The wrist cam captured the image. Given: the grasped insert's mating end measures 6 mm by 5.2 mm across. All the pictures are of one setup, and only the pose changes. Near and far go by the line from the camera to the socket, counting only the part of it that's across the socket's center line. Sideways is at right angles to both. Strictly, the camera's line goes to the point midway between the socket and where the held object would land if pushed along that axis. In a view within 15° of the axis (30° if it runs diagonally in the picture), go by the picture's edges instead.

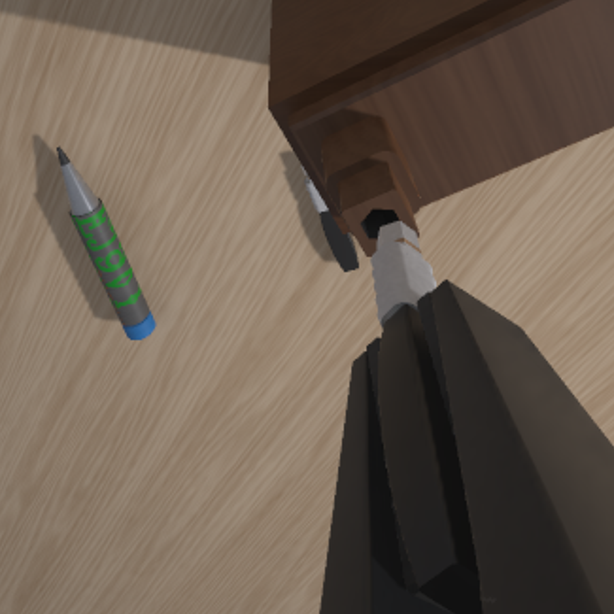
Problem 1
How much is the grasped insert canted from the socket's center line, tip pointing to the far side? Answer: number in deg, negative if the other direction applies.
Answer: 7.1
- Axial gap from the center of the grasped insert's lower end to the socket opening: 7.0 mm

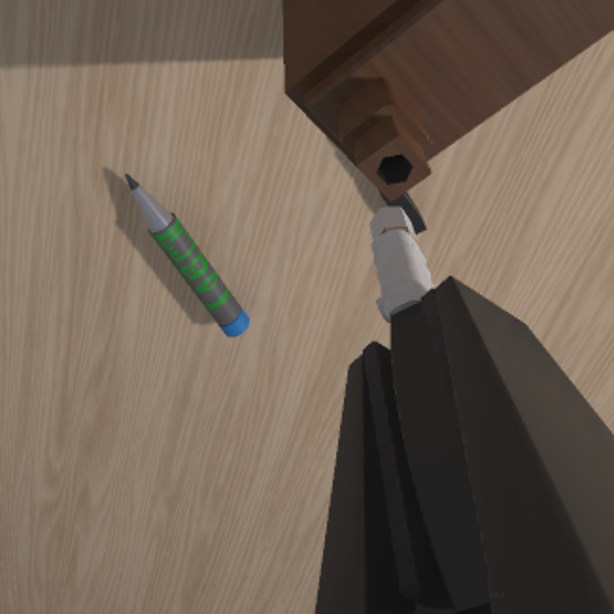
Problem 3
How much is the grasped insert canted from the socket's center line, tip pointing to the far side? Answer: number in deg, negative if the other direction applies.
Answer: 0.0
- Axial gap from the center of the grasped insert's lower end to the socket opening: 22.6 mm

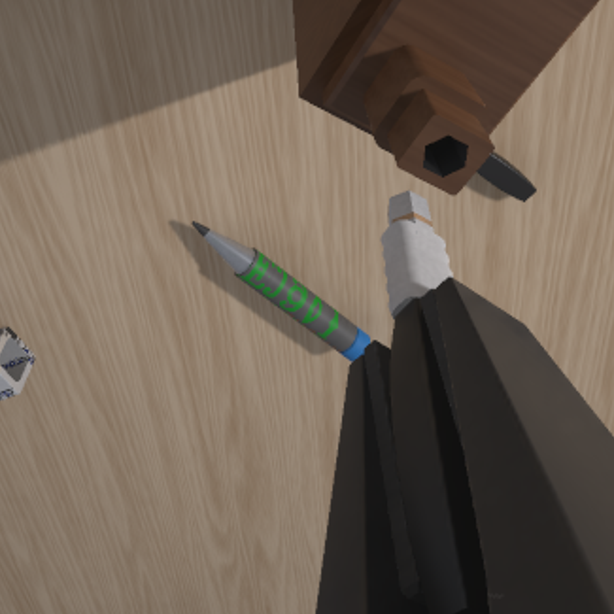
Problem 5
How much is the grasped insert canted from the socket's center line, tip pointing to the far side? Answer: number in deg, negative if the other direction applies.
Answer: -2.4
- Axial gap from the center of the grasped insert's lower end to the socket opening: 0.4 mm

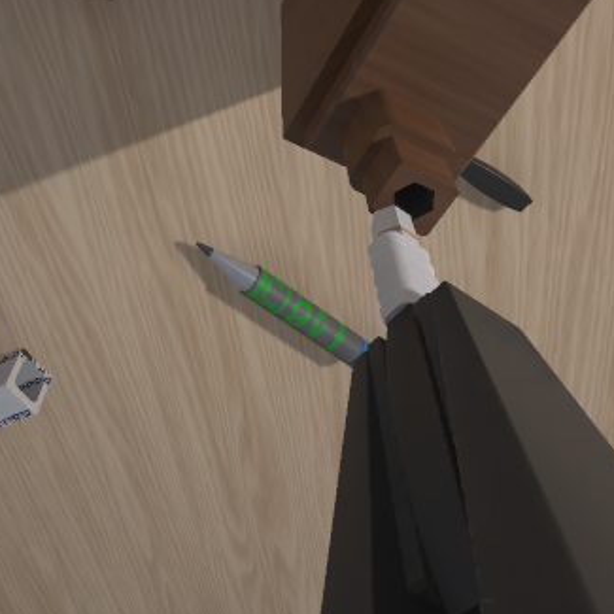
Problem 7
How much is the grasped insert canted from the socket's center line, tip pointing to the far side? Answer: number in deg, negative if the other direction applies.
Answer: 0.0
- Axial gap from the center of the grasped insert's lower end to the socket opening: 2.0 mm
